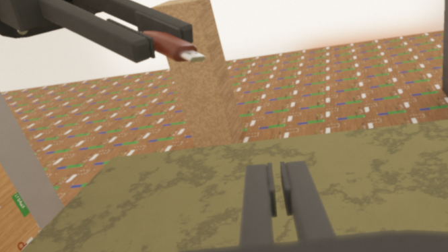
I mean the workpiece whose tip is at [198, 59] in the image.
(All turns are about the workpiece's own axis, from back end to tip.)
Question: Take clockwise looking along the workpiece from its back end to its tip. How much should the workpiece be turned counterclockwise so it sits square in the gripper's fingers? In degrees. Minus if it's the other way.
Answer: -14
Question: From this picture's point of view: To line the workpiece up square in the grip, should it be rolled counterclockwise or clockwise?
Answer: Counterclockwise
